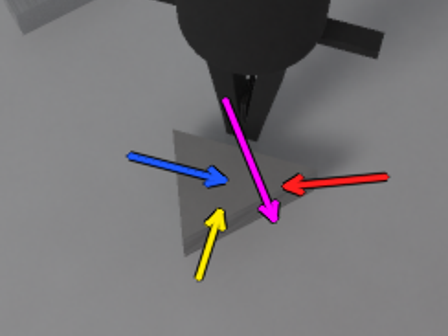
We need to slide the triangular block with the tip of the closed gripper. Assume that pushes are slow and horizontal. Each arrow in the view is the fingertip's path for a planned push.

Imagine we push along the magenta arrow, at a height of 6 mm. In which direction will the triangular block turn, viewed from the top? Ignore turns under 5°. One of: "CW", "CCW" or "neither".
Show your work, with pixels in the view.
The push goes from [225, 100] to [274, 219].
In the view, it goes mostly down.
The center of mass is at [224, 189]. Projected to the push's height, it's at [224, 195].
The push's line passes right of the center of mass.
Pushing down, right of the center of mass, turns it clockwise.
Answer: CW
